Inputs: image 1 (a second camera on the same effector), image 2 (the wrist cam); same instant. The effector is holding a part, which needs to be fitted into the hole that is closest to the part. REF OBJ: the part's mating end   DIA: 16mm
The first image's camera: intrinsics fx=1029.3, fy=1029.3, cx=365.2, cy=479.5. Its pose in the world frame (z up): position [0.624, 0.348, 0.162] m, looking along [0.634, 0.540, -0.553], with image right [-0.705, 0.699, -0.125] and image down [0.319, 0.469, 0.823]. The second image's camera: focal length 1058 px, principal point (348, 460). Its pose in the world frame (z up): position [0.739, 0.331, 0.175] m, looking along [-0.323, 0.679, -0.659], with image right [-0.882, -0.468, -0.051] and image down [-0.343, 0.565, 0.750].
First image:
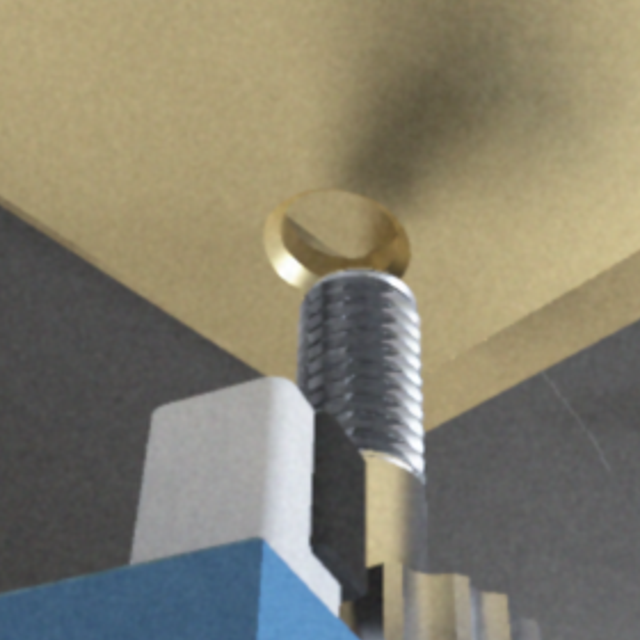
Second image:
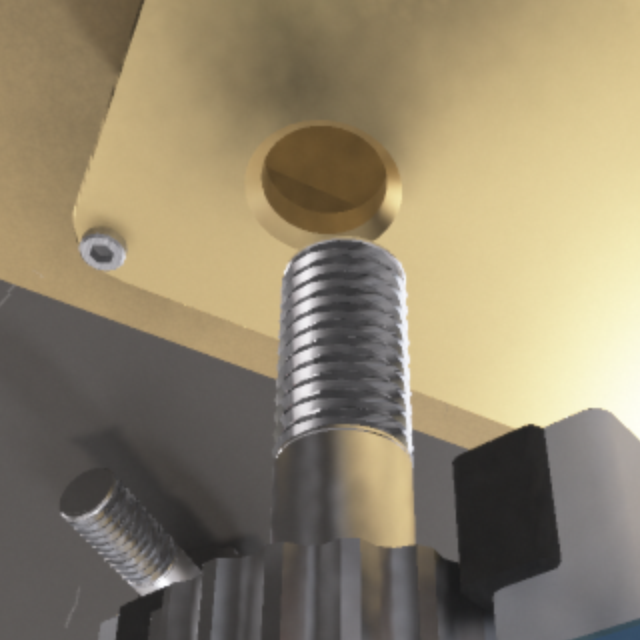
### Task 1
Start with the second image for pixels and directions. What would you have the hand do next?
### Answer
Swing the part's rear end 3° left and 6° to the near side, pivoting on its leading end. Shift the part 3.8 mm left and 3.7 mm to the near side. Then slide it straight in.
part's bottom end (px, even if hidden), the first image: (359, 308)
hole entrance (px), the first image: (336, 247)
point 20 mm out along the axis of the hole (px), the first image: (315, 355)
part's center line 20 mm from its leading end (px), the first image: (358, 428)
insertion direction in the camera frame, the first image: [0.12, -0.82, 0.55]
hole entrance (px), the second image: (323, 190)
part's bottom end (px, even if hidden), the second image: (343, 278)
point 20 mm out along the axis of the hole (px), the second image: (312, 287)
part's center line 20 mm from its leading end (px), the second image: (343, 402)
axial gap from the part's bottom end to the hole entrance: 13.1 mm
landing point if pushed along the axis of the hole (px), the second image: (348, 217)
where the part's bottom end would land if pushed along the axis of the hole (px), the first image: (371, 240)
